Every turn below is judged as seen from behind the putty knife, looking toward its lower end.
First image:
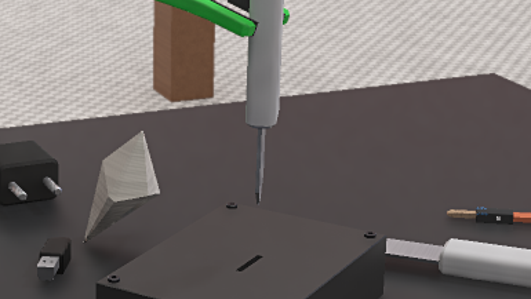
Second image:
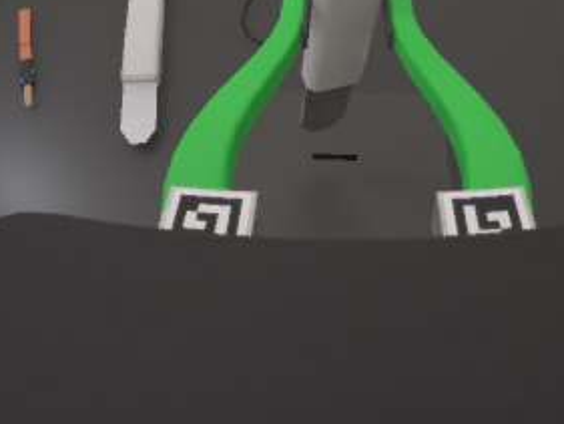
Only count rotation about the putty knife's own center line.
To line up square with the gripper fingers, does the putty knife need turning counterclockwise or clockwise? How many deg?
Clockwise, 23 degrees
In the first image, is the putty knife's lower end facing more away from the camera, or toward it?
Away
